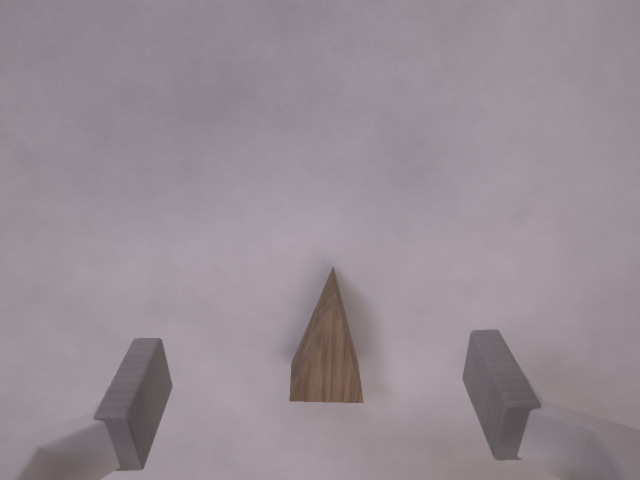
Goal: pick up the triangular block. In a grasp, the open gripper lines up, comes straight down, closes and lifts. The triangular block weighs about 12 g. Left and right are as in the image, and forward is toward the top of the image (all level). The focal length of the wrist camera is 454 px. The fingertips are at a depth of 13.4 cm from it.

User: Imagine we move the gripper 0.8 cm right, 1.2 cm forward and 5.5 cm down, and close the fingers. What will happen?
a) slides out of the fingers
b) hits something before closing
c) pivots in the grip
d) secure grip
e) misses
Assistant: e

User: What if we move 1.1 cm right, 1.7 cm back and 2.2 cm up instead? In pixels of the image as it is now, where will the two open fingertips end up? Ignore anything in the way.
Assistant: (196, 470) and (521, 461)

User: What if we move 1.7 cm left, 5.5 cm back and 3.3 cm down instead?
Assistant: (169, 408) and (380, 402)

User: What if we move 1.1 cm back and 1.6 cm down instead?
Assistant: (186, 355) and (446, 348)

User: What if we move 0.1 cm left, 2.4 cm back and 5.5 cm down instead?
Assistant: (210, 313) and (416, 308)
